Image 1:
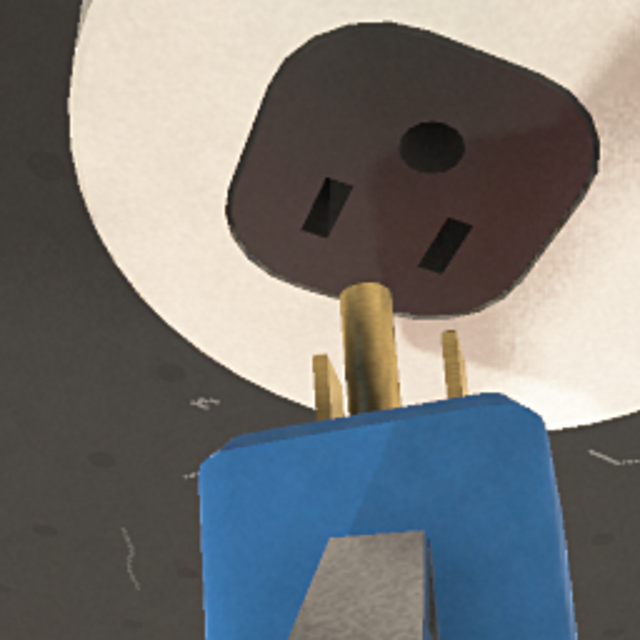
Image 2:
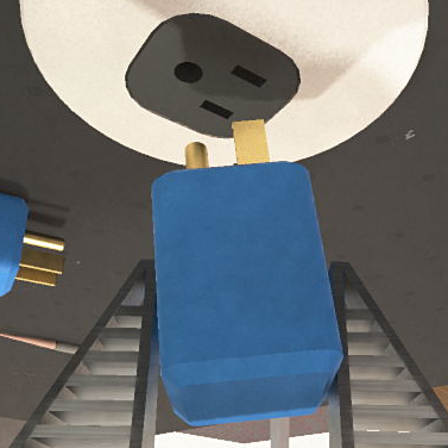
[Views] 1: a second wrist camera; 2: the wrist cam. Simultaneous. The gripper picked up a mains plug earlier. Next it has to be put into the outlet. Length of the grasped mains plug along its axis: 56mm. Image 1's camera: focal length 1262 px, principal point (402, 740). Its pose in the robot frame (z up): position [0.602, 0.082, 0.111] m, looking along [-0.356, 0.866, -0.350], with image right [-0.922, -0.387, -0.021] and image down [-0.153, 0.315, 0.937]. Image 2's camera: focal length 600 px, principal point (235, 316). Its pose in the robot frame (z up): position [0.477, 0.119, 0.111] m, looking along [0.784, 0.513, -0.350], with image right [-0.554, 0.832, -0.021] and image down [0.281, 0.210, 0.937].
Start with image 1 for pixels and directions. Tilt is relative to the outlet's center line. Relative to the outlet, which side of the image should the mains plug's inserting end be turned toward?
Right

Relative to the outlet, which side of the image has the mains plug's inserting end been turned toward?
Left

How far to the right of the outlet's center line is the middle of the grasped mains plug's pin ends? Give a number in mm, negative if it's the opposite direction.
-2

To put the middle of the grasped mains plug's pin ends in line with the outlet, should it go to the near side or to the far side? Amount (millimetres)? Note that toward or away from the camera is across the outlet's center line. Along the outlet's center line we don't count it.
3 mm to the near side

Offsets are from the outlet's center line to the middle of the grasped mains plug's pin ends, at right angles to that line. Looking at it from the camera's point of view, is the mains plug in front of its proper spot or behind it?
behind

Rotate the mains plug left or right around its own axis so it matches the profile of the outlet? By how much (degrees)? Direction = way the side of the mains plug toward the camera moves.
34° right

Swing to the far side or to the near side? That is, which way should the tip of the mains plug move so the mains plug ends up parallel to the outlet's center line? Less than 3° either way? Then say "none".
far side

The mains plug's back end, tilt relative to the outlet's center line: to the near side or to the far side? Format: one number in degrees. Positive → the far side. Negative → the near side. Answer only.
+6

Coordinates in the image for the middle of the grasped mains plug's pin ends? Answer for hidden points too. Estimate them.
(378, 328)

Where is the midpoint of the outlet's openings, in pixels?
(406, 192)

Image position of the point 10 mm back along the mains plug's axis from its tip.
(386, 424)

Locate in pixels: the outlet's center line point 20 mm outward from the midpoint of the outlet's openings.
(402, 365)

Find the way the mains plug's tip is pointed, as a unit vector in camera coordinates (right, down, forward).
[-0.08, -0.96, 0.25]

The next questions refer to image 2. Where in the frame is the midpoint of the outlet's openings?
(212, 84)

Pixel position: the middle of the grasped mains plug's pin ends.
(223, 145)

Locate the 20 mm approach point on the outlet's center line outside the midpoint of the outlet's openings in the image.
(208, 163)

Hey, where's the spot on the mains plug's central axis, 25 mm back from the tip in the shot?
(235, 246)

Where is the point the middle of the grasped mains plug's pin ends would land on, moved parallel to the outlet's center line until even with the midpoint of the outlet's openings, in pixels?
(225, 94)

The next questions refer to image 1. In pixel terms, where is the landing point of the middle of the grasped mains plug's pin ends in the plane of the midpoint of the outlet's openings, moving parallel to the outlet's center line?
(382, 216)

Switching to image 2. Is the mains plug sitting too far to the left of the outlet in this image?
No

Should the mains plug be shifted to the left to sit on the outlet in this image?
Yes
